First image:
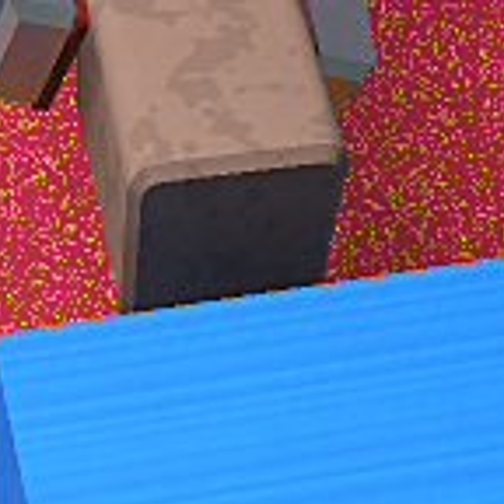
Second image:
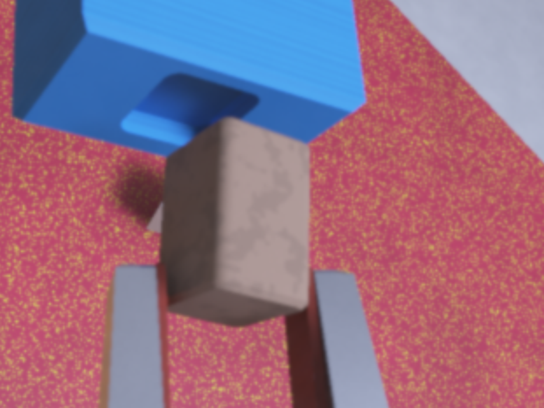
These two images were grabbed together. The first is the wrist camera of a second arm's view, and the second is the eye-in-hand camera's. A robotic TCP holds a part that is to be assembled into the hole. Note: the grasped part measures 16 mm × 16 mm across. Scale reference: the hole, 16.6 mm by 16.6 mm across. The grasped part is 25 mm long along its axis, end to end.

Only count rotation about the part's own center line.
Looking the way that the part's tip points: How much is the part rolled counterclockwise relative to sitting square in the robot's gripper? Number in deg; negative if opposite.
-21.8
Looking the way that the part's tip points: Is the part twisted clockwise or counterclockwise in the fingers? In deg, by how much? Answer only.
Clockwise, 21.8°
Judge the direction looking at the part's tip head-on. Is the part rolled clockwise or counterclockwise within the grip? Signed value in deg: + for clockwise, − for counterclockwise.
-21.8
